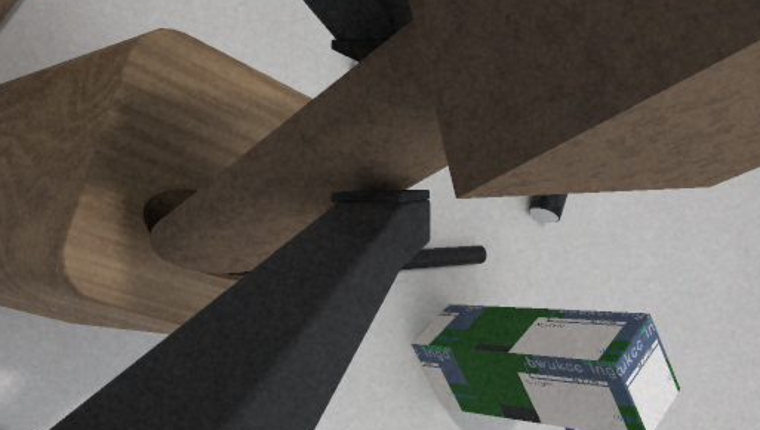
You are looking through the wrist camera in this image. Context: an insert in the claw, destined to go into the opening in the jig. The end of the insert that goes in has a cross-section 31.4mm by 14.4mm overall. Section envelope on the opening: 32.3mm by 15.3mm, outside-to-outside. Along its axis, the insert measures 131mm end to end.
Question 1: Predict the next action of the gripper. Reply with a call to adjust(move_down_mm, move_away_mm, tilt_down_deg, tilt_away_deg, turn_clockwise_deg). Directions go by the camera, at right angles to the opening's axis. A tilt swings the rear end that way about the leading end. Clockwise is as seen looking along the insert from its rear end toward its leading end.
adjust(-0.7, 3.6, 16, 6, 20)
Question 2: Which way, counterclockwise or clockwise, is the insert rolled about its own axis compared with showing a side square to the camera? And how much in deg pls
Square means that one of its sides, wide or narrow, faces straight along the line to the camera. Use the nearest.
28° clockwise
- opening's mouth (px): (219, 233)
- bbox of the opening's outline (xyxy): [145, 188, 284, 275]
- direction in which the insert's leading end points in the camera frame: [-0.64, 0.33, 0.69]
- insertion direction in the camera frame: [-0.74, 0.06, 0.67]
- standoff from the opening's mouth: 10.3 mm
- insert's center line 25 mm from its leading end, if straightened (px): (308, 233)
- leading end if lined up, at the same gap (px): (247, 232)
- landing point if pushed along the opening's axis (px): (203, 237)
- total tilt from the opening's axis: 17°
